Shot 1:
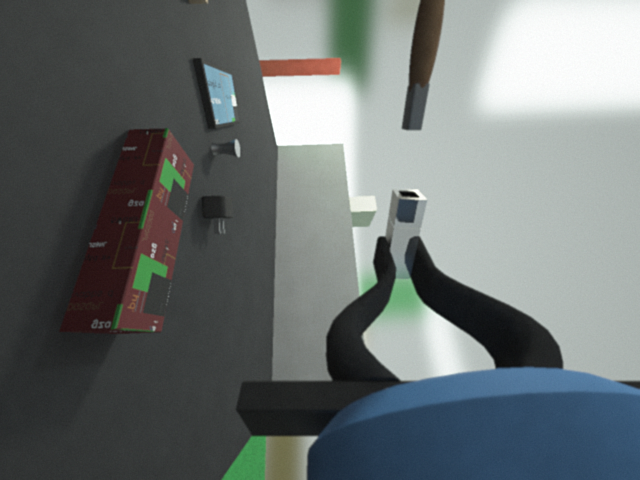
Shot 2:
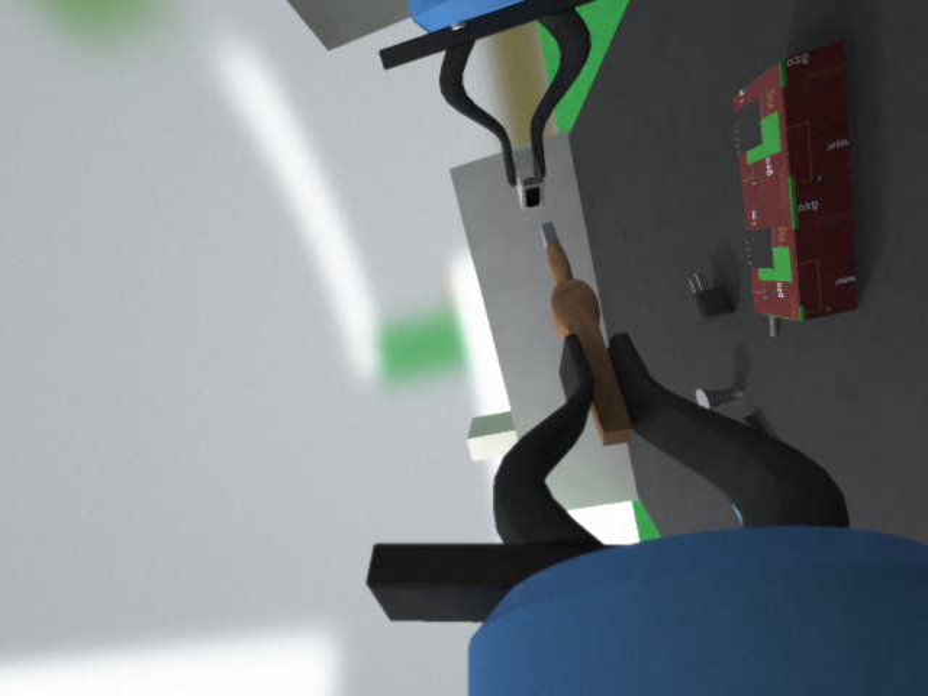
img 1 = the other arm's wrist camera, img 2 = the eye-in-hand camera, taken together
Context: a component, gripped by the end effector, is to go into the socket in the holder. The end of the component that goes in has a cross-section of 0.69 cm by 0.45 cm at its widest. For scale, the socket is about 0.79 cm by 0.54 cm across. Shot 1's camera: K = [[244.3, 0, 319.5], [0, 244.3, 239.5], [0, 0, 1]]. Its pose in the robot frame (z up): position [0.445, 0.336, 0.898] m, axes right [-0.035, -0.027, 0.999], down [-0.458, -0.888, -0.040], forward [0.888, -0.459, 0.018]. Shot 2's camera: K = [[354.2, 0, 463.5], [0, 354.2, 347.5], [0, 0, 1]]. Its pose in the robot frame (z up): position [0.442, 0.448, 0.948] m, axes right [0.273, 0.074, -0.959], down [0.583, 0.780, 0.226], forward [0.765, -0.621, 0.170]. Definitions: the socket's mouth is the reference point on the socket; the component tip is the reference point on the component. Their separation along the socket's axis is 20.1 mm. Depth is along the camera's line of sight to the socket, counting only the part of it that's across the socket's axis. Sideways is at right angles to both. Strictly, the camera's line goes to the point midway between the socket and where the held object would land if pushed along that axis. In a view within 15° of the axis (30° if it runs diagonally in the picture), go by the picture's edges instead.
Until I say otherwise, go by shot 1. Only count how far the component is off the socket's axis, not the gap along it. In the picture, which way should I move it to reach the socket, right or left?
right

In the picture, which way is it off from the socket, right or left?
left

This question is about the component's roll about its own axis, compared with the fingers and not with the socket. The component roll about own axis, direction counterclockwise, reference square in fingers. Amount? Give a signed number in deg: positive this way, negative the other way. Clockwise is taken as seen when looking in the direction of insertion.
13

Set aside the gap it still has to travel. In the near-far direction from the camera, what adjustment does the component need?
Move it nearer the camera.

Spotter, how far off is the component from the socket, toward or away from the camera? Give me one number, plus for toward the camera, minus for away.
-1.8 mm
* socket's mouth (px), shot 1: (408, 194)
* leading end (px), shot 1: (411, 129)
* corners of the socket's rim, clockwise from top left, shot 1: (398, 190), (413, 191), (420, 197), (403, 197)
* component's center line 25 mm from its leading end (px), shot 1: (427, 28)
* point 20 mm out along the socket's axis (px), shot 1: (420, 130)
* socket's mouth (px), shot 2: (533, 197)
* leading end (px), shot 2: (547, 230)
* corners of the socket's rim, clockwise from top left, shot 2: (526, 189), (539, 187), (539, 205), (526, 207)
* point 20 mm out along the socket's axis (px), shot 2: (541, 225)
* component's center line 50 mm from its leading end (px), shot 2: (579, 325)
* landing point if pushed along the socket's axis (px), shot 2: (538, 202)
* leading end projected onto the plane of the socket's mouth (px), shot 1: (400, 191)

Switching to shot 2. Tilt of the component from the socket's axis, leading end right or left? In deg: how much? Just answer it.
left, 1 degree

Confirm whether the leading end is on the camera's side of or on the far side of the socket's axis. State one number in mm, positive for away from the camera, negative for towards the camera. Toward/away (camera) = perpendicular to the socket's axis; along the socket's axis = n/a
3.0

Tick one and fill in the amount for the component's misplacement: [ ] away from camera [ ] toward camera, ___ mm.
Away from camera, 3.0 mm

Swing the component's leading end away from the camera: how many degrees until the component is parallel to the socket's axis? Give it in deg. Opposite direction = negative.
-1
